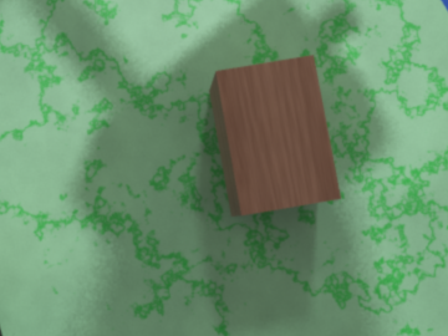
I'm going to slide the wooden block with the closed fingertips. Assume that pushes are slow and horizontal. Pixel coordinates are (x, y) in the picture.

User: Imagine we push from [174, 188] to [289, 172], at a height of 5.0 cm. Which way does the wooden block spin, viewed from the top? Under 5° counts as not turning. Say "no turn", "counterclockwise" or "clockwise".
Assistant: counterclockwise
